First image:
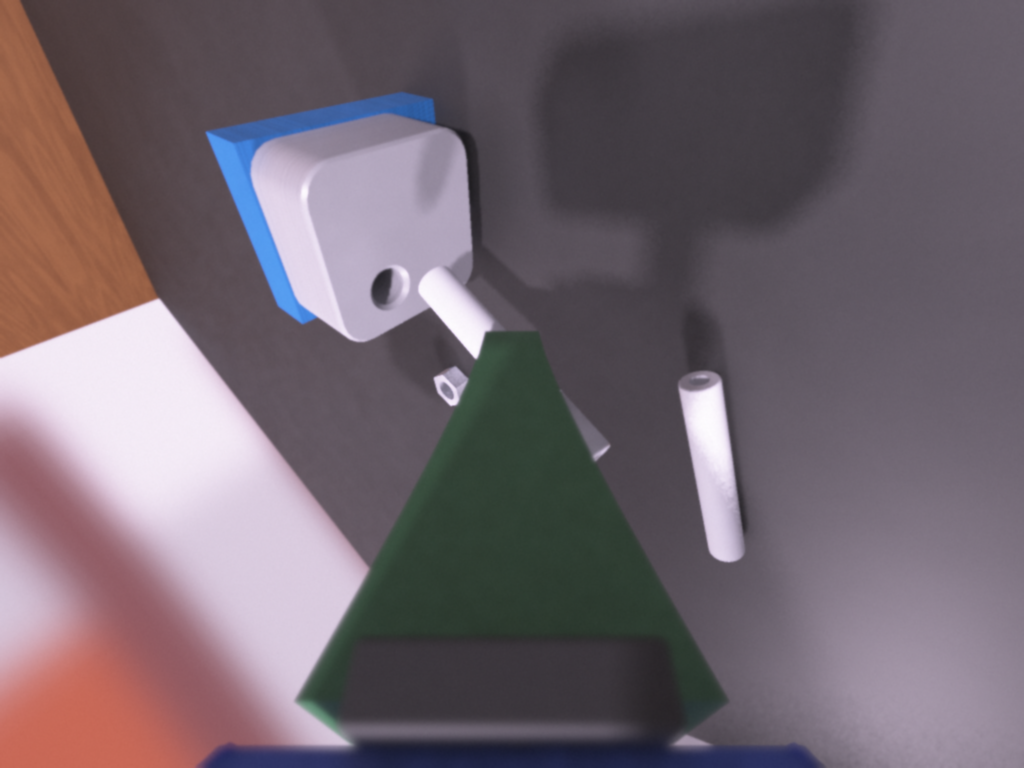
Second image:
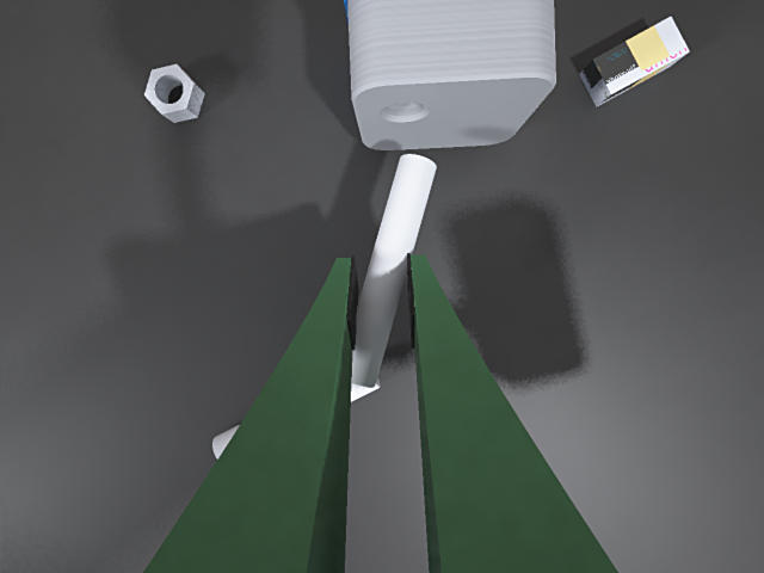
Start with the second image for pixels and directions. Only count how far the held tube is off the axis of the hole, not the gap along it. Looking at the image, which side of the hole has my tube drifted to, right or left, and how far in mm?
Right, 3.8 mm
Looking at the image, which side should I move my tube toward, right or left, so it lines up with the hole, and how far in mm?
Left, 3.8 mm
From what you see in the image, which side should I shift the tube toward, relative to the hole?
The left
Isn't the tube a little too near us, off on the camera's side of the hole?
No
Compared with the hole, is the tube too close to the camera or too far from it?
Too far
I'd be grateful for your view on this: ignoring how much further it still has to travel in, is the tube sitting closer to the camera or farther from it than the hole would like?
farther
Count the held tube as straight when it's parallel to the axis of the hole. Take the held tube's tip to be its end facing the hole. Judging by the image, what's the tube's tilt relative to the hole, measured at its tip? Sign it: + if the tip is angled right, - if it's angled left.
18°
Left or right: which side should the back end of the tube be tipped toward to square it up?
Right
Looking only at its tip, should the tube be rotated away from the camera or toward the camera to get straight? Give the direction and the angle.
Toward the camera, 8°
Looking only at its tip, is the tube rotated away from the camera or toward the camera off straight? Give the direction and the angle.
Away from the camera, 8°
